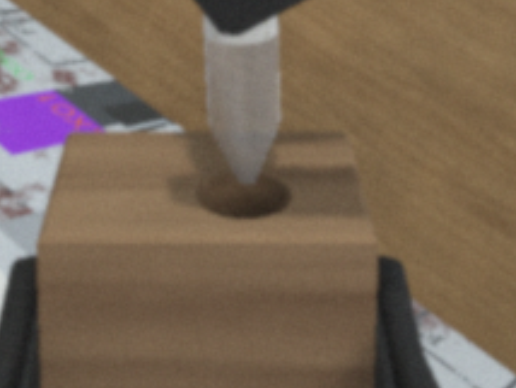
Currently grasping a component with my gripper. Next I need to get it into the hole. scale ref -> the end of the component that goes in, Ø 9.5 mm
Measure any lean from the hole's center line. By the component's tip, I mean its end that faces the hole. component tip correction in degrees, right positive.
-2

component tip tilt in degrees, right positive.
2
